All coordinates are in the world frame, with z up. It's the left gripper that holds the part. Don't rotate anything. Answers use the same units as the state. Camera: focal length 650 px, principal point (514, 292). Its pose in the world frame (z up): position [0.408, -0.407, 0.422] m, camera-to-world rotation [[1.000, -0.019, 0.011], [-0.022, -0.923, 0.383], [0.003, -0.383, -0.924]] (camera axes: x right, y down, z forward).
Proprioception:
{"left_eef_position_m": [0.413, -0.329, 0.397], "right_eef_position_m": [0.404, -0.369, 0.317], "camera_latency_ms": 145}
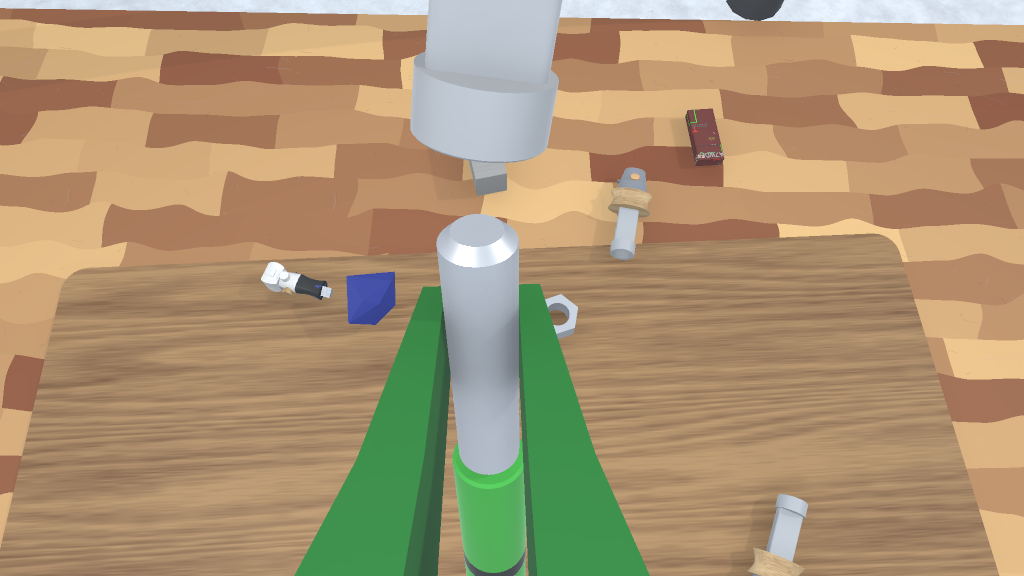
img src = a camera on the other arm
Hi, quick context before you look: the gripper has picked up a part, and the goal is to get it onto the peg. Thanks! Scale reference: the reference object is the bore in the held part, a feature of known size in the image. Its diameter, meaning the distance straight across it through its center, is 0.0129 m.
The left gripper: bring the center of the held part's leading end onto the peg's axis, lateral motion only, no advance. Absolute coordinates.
[0.412, -0.328, 0.396]
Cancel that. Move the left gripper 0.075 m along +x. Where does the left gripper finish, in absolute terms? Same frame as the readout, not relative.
[0.488, -0.329, 0.397]
